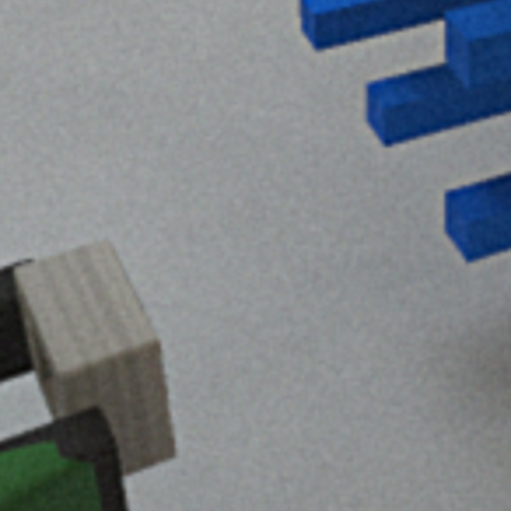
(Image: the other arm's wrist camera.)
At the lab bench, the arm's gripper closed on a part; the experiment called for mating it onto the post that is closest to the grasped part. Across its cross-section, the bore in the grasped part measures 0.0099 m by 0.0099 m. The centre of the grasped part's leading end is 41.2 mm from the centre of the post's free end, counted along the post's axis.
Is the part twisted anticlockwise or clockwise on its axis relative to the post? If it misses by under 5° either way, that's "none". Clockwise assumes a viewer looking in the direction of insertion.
none

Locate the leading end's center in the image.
(142, 346)

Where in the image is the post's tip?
(456, 227)

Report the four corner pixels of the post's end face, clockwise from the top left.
(445, 191), (467, 222), (467, 263), (445, 232)

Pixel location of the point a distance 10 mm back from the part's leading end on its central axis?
(58, 376)

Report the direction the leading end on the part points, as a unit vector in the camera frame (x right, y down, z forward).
[0.86, -0.26, 0.43]

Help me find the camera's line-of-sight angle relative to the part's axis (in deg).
81°

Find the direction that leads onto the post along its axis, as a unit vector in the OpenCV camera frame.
[0.89, -0.23, 0.40]

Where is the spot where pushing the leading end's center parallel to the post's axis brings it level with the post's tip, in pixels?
(455, 247)

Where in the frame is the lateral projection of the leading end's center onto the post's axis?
(139, 326)
